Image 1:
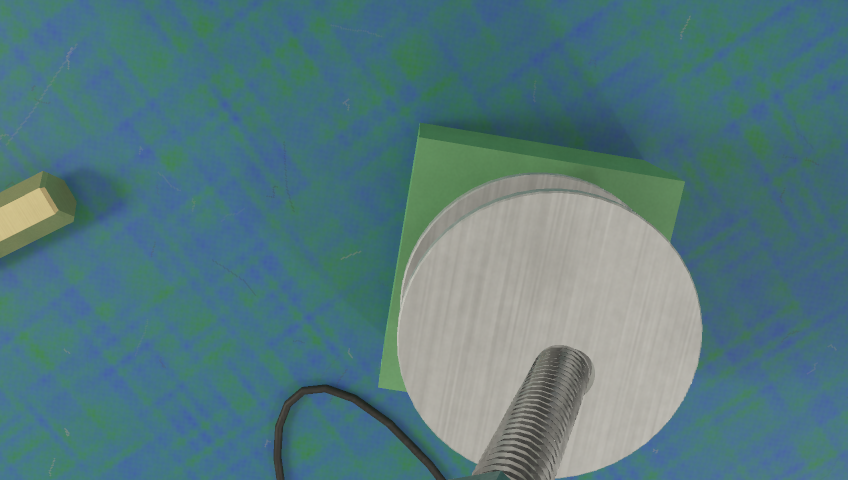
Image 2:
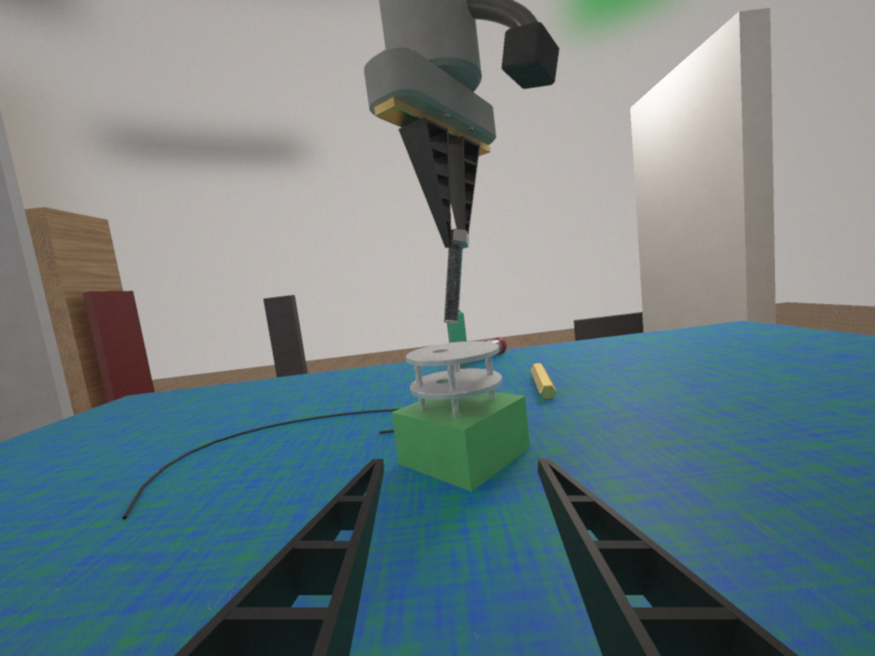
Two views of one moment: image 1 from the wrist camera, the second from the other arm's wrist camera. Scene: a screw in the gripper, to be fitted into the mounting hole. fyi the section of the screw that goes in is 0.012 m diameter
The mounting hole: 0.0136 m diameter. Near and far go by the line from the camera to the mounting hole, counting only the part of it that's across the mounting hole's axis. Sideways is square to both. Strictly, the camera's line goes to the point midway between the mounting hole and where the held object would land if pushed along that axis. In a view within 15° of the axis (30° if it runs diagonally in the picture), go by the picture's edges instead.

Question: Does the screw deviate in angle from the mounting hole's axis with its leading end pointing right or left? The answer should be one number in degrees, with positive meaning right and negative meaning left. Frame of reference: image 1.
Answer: 17.2

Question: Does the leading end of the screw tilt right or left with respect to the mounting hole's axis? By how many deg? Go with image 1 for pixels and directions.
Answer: 17.2° right

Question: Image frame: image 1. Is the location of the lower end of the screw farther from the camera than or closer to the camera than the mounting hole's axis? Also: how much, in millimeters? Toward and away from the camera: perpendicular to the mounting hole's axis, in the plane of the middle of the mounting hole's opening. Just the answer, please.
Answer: 11 mm closer

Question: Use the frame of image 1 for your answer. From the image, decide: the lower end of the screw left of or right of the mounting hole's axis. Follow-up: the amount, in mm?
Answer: 0 mm
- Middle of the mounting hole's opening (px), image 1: (566, 375)
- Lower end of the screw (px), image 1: (561, 370)
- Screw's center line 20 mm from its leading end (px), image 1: (543, 410)
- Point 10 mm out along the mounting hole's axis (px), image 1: (573, 392)
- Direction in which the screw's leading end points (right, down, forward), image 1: [0.32, -0.22, 0.92]
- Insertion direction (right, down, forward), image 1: [0.00, -0.23, 0.97]
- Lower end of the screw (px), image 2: (451, 322)
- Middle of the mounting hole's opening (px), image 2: (440, 351)
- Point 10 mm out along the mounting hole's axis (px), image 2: (438, 338)
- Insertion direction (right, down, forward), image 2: [0.12, 0.99, 0.11]
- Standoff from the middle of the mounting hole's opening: 21 mm
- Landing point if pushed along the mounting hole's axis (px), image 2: (454, 349)
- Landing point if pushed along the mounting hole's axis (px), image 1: (546, 334)

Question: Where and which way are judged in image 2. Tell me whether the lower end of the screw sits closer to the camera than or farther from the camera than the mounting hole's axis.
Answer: Closer
